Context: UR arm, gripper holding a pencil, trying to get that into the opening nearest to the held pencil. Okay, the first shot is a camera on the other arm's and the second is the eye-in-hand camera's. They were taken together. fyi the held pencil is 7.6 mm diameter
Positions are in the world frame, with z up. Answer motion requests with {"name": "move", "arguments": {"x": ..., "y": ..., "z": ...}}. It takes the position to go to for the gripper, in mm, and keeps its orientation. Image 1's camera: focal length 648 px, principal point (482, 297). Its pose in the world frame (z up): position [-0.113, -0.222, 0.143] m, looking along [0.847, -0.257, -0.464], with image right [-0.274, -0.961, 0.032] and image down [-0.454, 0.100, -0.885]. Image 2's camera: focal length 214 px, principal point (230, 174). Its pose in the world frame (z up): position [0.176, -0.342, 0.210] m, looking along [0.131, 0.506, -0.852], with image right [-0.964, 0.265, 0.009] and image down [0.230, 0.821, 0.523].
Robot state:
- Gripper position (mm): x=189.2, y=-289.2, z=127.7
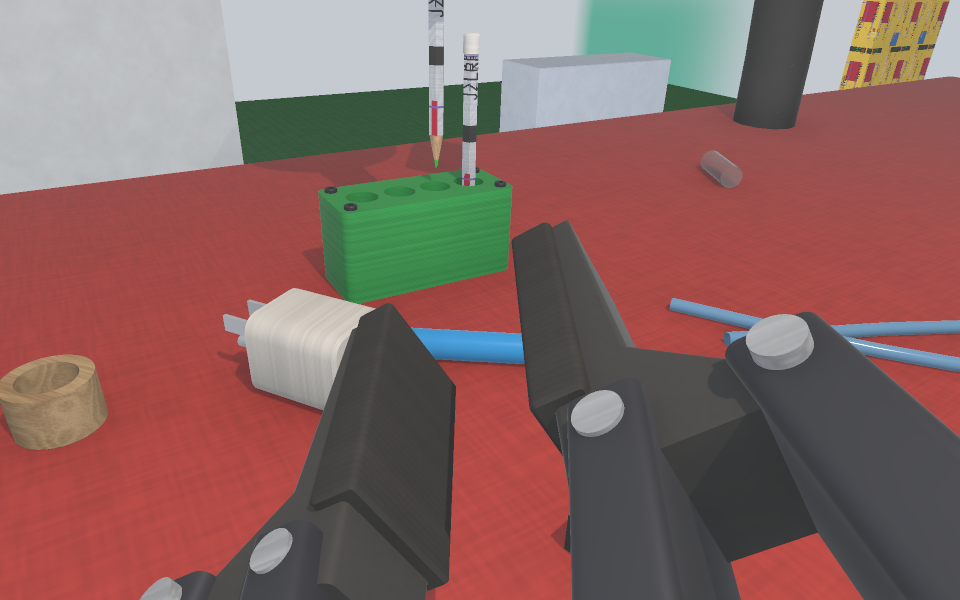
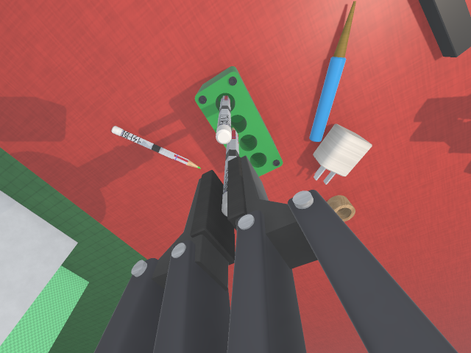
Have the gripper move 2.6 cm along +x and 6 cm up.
{"name": "move", "arguments": {"x": 215.2, "y": -289.2, "z": 187.7}}
